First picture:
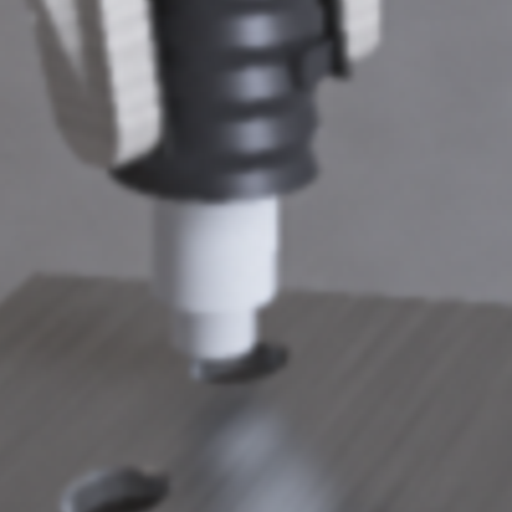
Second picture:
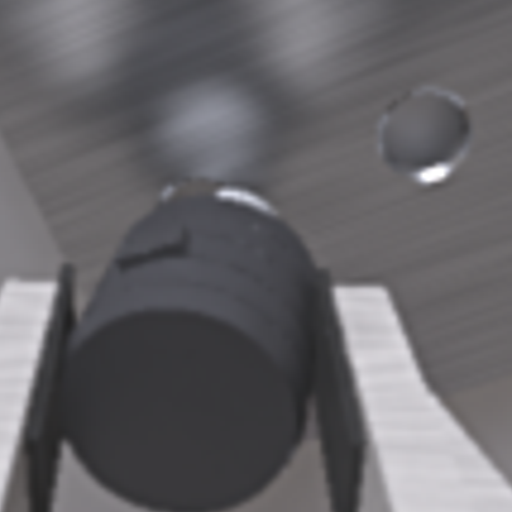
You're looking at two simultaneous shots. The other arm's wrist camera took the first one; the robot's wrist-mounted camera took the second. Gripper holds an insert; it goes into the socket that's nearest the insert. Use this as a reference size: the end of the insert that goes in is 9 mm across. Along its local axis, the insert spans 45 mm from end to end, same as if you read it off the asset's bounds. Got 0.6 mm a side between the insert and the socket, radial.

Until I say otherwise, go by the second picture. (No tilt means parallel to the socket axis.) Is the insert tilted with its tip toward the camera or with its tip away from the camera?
It's tilted 4° with its tip away from the camera.
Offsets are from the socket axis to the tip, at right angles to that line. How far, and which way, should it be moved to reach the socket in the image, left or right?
4.3 mm left
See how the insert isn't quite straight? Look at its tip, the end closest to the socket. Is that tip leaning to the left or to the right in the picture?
Right
